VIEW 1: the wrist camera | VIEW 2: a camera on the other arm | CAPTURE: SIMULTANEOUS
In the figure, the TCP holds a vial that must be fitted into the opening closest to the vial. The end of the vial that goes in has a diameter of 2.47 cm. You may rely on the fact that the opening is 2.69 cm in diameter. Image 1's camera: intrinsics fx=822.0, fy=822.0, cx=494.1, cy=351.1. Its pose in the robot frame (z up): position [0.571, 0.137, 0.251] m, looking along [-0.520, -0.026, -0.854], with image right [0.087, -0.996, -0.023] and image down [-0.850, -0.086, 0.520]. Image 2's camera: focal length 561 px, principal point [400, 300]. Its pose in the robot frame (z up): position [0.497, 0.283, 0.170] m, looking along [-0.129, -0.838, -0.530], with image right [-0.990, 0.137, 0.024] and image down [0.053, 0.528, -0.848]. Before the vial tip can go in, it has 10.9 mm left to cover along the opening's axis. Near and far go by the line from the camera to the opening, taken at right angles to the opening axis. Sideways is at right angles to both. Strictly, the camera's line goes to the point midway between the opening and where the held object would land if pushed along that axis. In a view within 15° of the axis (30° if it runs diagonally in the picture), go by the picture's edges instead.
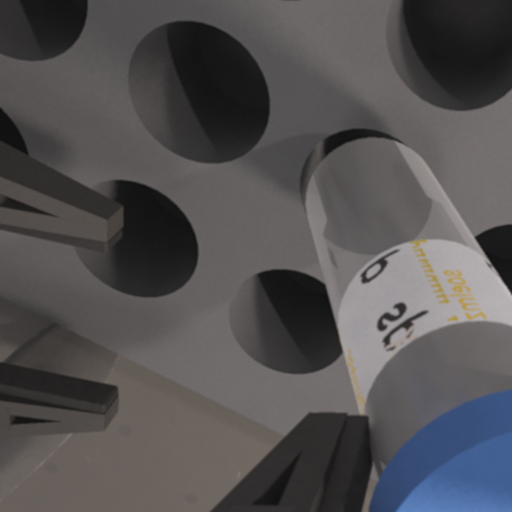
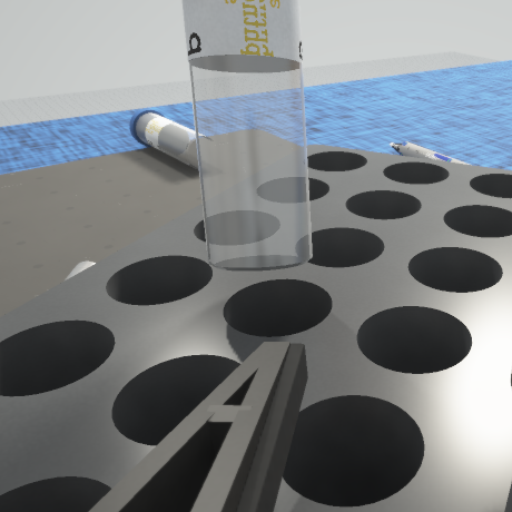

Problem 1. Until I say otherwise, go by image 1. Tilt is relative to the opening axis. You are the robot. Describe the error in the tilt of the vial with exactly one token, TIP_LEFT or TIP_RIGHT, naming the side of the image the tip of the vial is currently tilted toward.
TIP_LEFT
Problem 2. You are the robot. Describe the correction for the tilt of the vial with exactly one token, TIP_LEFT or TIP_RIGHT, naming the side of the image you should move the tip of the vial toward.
TIP_RIGHT
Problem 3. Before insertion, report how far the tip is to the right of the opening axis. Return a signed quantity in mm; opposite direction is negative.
1.5
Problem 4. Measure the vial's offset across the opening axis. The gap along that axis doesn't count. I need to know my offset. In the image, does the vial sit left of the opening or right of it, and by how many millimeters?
Right of it, 1.5 mm
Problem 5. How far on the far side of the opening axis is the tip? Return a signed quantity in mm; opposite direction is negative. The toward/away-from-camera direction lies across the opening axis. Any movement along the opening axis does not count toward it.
-4.0
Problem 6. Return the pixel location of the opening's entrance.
[366, 194]
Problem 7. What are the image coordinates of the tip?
[371, 200]
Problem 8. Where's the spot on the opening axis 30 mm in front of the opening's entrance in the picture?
[338, 256]
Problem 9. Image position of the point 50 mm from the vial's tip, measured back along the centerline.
[431, 335]
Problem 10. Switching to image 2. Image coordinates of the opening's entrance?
[278, 305]
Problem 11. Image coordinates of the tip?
[261, 262]
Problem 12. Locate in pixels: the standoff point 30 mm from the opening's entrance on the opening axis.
[266, 192]
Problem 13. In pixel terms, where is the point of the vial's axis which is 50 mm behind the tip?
[245, 40]
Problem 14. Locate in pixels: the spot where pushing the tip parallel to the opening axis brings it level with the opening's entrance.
[266, 300]
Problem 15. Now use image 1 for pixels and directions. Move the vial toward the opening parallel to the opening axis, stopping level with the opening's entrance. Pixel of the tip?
[380, 180]
